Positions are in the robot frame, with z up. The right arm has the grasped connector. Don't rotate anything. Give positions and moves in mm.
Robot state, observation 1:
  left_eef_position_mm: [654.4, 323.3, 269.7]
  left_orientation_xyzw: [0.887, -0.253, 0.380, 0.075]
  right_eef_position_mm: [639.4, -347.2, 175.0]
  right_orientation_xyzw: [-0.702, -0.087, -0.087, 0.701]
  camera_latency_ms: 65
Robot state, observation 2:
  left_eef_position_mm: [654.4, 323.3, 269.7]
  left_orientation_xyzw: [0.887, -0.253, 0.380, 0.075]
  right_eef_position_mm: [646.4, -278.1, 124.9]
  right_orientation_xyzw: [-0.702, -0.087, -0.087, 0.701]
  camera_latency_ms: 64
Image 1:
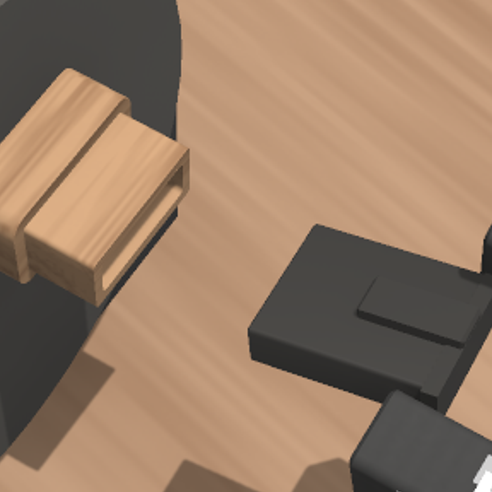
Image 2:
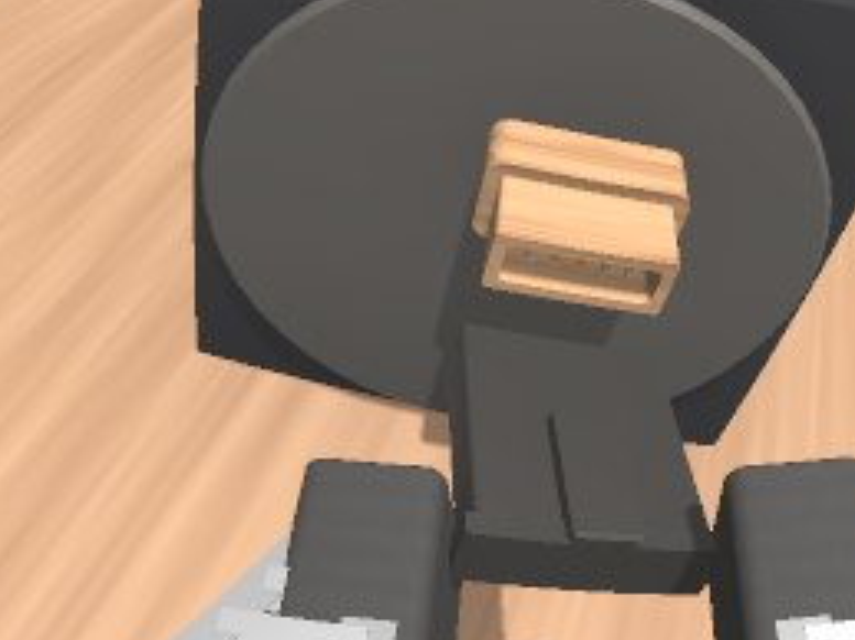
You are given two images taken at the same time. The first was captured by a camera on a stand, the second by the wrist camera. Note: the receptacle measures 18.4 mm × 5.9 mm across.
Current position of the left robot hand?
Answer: [654.4, 323.3, 269.7]
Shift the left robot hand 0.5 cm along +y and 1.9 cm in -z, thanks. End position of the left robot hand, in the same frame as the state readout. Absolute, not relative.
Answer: [654.4, 328.3, 250.7]
